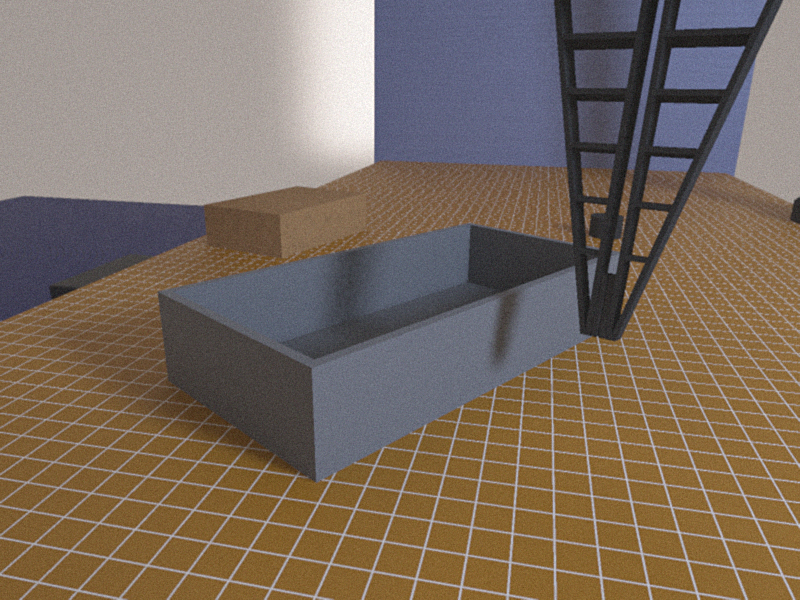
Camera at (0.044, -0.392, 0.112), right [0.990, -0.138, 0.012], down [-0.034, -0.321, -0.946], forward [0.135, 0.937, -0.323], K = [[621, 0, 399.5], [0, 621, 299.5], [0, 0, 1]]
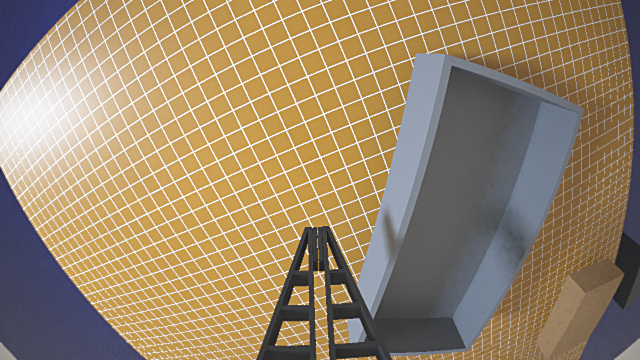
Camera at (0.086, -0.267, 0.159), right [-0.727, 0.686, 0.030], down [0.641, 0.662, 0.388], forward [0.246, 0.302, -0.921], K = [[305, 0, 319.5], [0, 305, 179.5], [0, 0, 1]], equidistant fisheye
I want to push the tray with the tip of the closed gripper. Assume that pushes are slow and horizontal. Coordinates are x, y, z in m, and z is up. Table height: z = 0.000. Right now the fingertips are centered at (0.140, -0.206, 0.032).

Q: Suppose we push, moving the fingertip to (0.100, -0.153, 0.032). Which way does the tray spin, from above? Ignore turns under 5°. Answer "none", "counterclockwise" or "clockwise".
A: none

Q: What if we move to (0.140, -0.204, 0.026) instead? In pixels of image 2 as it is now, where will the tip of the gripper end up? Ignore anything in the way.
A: (320, 228)

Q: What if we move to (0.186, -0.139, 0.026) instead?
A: (337, 326)

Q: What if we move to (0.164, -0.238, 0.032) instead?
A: (238, 220)
